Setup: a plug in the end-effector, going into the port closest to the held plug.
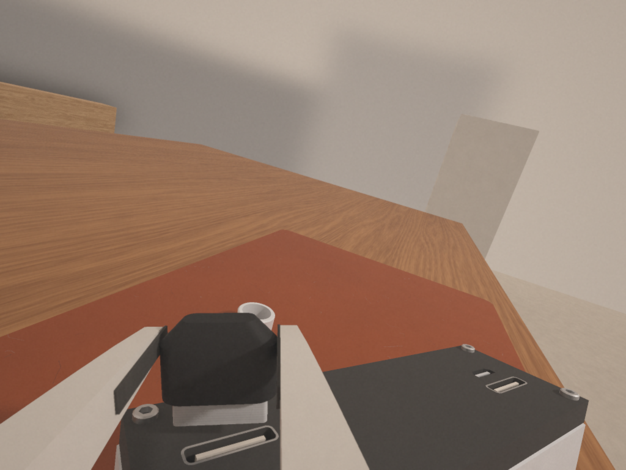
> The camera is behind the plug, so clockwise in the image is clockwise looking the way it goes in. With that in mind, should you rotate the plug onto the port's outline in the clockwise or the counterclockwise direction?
Rotate it in the counterclockwise direction.
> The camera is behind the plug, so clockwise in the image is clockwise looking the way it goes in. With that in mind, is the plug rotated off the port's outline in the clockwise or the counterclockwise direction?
It's rotated off in the clockwise direction.
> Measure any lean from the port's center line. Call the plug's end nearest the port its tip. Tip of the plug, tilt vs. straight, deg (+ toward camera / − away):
-4°
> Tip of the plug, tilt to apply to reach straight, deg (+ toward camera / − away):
4°
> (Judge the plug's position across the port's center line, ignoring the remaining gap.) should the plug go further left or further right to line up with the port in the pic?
further right
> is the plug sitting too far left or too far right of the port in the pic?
too far left
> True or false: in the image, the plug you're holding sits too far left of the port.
True
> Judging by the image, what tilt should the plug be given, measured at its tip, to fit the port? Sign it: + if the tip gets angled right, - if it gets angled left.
-7°
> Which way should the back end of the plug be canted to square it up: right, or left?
It should be canted right.
